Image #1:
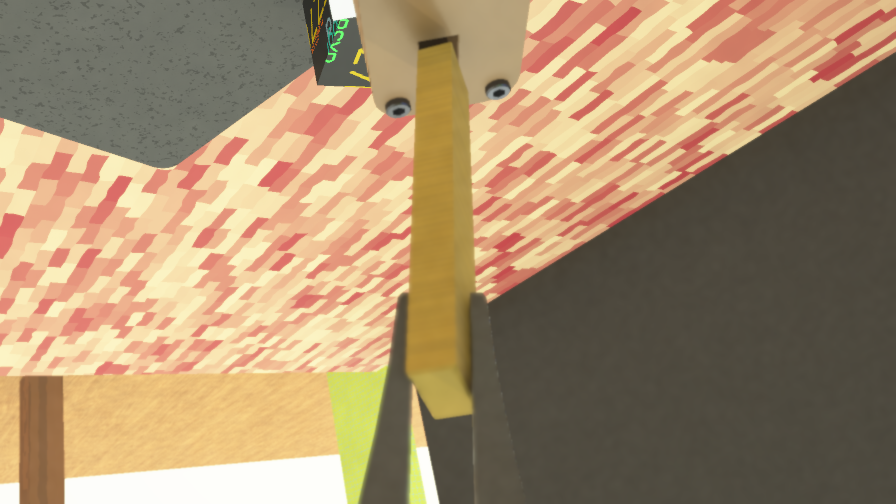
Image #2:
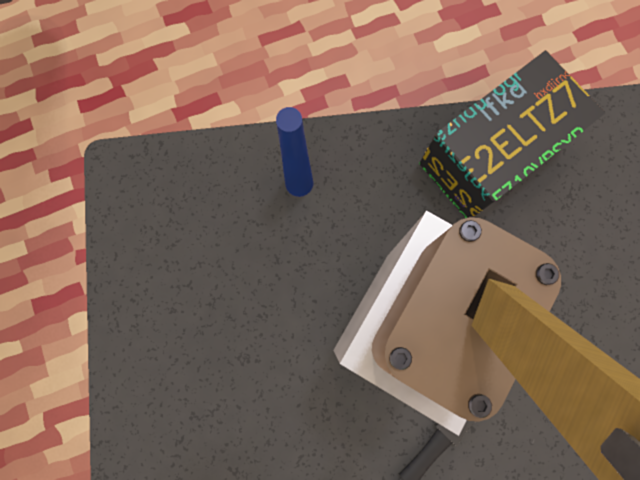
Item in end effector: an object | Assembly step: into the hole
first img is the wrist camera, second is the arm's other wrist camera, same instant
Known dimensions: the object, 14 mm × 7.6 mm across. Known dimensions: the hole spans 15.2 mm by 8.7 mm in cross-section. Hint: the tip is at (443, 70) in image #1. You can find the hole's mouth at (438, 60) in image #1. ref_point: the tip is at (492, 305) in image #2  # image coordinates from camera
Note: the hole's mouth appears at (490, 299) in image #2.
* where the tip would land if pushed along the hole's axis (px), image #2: (486, 306)
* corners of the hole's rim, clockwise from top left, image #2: (489, 268), (516, 284), (492, 330), (464, 314)
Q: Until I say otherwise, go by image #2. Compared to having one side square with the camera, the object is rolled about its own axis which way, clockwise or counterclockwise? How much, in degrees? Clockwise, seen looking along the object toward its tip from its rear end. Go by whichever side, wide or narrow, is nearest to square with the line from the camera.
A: 27° counterclockwise
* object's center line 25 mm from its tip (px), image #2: (530, 341)
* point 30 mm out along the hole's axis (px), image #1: (468, 174)
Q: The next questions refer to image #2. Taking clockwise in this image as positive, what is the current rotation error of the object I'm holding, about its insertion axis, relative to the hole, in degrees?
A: -14°
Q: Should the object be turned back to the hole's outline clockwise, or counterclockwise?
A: clockwise
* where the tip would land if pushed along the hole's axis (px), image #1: (439, 54)
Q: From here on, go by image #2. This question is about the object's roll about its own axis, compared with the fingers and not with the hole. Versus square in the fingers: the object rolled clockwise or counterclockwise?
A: counterclockwise
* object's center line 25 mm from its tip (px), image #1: (443, 144)
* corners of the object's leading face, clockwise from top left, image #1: (420, 50), (449, 42), (465, 90), (438, 97)
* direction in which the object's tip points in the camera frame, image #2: [0.00, -0.20, 0.98]
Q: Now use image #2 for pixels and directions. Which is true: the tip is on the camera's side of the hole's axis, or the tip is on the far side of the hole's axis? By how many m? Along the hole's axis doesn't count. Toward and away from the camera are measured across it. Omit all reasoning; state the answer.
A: 0.002 m to the camera's side
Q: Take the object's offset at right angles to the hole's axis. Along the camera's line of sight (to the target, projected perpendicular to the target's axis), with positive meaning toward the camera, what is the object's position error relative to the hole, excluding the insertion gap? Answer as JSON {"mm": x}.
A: {"mm": 2}
